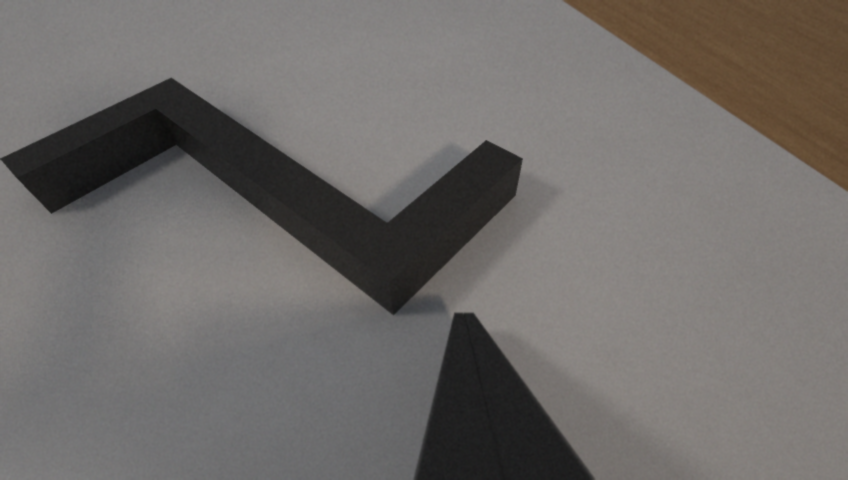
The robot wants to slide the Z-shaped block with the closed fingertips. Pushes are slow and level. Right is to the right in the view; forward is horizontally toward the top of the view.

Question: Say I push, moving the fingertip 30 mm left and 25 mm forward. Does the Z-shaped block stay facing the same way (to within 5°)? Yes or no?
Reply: Yes
